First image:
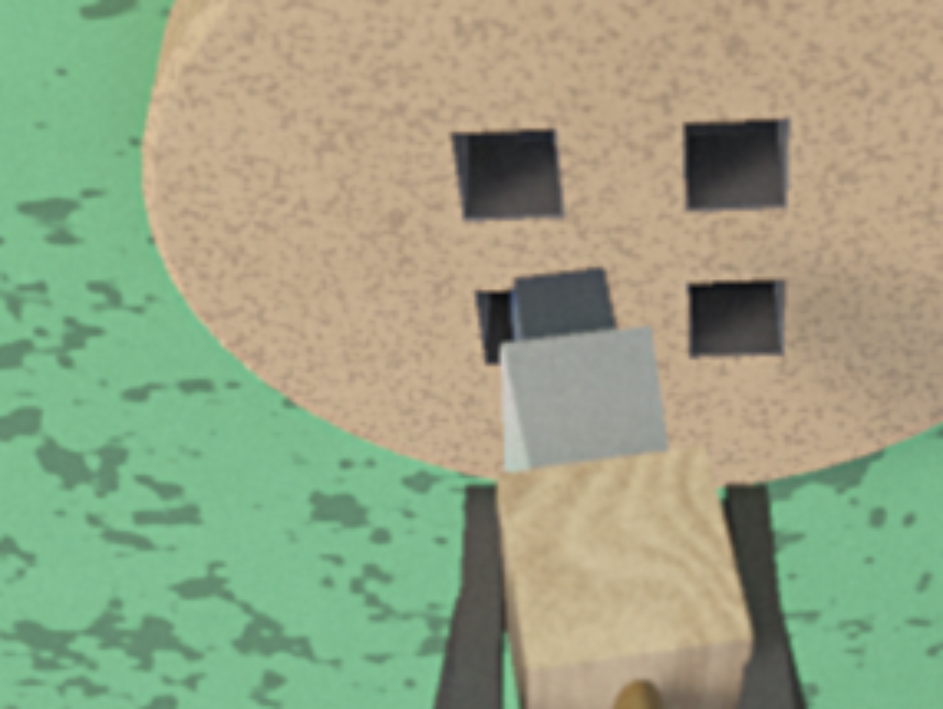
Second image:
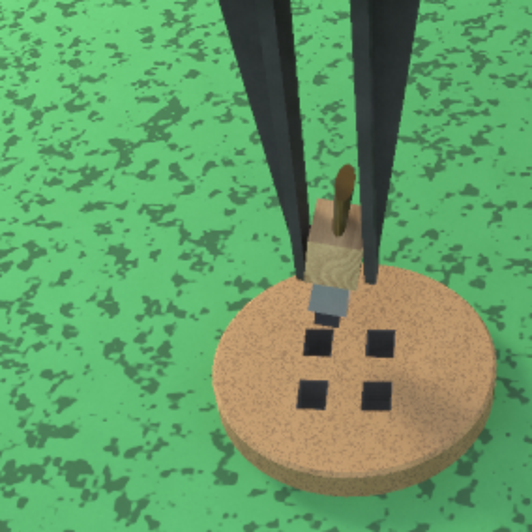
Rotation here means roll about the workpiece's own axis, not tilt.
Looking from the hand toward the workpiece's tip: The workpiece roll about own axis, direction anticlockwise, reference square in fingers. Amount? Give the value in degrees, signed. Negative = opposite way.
0

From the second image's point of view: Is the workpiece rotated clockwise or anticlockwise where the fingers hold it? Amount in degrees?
0 deg
